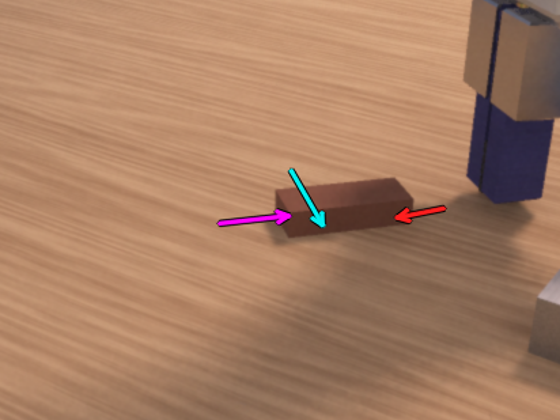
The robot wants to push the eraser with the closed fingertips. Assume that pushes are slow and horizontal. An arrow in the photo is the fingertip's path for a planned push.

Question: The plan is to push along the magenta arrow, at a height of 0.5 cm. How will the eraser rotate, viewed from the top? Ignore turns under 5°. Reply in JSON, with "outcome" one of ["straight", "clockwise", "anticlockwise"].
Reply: {"outcome": "straight"}
